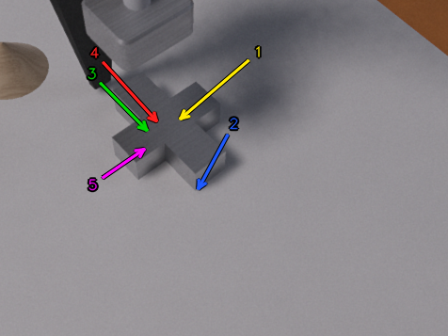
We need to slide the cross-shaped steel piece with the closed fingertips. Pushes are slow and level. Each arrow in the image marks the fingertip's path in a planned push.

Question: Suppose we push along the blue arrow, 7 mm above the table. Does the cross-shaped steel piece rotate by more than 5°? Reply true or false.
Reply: true

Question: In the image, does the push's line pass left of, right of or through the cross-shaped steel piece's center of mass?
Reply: Right of it

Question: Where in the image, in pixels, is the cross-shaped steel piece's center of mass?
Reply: [167, 129]

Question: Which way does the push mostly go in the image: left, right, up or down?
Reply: down

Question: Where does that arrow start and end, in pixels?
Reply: From [227, 135] to [198, 188]
